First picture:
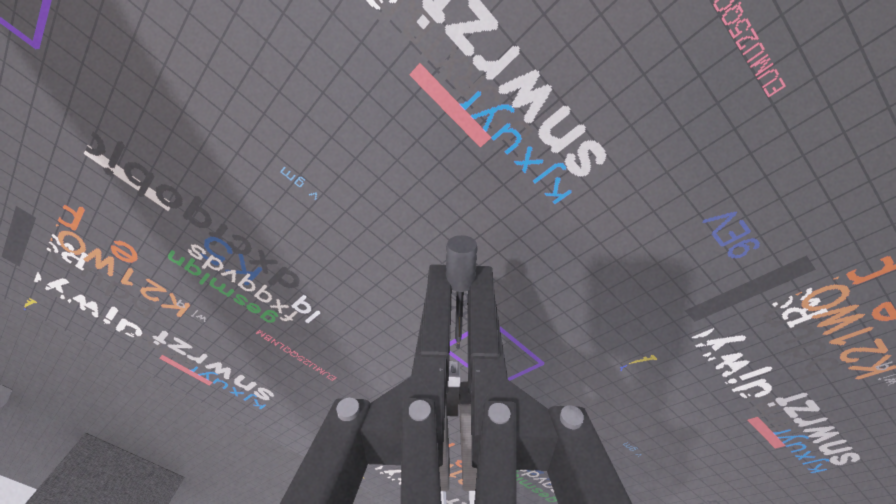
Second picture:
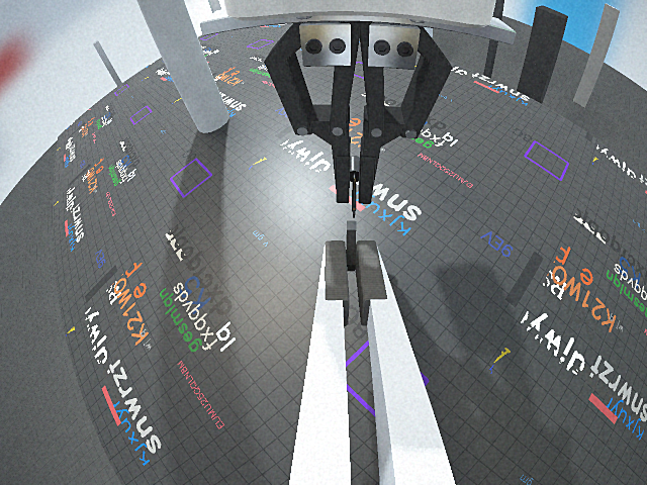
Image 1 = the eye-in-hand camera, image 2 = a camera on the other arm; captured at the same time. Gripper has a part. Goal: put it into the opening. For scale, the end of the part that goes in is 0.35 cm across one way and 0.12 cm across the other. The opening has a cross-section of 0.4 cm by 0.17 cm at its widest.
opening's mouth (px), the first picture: (453,368)
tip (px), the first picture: (458,345)
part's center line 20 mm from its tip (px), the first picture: (459,302)
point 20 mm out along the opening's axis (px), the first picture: (454,327)
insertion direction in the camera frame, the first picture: [-0.01, 0.80, 0.60]
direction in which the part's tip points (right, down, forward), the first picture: [-0.01, 0.80, 0.60]
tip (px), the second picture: (353,216)
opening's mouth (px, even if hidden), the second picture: (351,224)
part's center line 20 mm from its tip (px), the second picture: (354,187)
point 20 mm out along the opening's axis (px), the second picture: (351,193)
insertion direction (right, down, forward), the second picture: [-0.06, 0.86, -0.51]
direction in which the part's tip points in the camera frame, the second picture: [-0.06, 0.86, -0.51]
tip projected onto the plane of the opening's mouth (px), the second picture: (353,228)
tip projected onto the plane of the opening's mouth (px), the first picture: (457,360)

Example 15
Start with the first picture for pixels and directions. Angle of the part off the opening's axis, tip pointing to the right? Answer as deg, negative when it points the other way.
0

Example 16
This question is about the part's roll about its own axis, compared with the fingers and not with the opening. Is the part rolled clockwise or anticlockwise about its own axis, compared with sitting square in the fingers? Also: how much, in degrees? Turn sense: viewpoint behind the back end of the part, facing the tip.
Unclear from this view: probably between 23° clockwise and 6° anticlockwise. I'd look again from closer, or from another side.

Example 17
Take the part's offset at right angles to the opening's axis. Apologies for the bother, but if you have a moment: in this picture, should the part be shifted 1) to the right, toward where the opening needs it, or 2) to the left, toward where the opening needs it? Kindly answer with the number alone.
2

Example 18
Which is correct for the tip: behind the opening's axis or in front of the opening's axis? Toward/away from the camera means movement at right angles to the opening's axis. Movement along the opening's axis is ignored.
behind

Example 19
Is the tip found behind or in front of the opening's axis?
behind

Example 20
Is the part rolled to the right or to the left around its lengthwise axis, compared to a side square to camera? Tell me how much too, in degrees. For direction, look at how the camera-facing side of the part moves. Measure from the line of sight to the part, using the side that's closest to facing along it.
Unclear from this view: somewhere between 13° left and 16° right. A closer look or another angle would help.

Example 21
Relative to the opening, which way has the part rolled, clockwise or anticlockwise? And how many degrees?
Hard to tell from this view: probably between 4° clockwise and 24° anticlockwise. A closer look or another angle would help.
